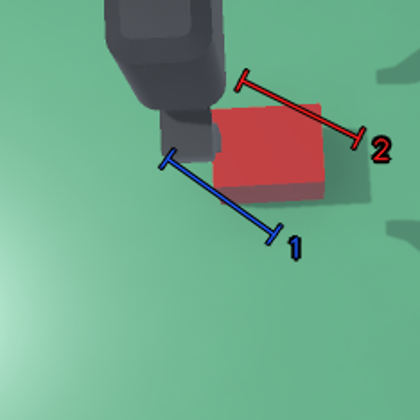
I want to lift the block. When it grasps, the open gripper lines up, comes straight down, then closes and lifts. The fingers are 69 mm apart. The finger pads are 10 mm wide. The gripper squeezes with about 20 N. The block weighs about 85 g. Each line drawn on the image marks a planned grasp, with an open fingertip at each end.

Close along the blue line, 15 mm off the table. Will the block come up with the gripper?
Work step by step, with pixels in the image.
Open fingertips: (167, 158) and (274, 234)
Way in: clear.
The fingers overlap it by 28 mm from their tips.
They meet a corner or a slope.
That's too steep for friction to hold.
Answer: No
